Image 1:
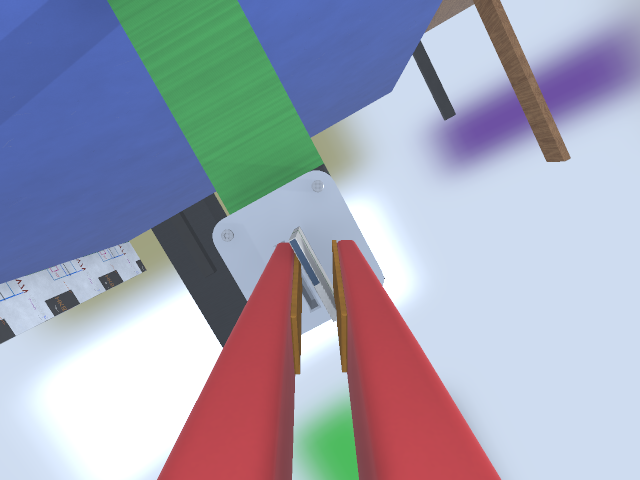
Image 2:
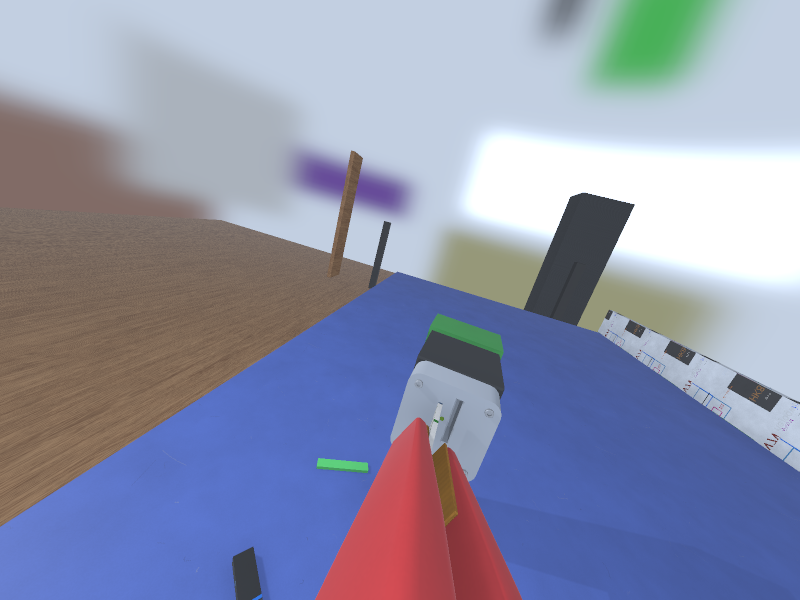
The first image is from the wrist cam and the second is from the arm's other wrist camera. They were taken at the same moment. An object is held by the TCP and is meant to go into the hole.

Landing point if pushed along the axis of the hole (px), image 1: (314, 258)
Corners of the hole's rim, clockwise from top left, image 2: (457, 400), (462, 402), (446, 444), (441, 441)
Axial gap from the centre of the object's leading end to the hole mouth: 2.0 mm
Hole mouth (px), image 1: (297, 277)
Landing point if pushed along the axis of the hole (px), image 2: (434, 420)
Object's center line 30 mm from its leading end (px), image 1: (314, 278)
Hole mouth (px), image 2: (451, 422)
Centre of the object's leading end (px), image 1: (314, 259)

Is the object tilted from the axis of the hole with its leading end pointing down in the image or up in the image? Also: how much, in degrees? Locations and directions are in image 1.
Down, 0.1°

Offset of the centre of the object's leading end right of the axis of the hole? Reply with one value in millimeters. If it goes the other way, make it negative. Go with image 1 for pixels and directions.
5.7

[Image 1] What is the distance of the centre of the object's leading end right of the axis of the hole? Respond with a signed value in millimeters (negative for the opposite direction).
5.7
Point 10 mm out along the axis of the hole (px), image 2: (449, 437)
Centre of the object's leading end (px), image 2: (433, 423)

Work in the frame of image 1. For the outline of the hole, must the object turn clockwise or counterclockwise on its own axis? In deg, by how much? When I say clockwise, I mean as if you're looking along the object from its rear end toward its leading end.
0.0°

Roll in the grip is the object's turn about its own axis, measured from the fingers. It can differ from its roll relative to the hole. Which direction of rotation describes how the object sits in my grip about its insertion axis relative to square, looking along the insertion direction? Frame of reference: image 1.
Counterclockwise

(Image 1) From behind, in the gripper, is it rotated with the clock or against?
against
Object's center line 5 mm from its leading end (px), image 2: (431, 429)

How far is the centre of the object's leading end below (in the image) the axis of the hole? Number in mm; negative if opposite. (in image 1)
-6.3

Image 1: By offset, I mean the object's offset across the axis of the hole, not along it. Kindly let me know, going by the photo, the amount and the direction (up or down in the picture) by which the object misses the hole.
Up, 6.3 mm

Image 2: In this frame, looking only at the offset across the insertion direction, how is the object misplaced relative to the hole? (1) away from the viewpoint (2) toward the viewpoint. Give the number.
1
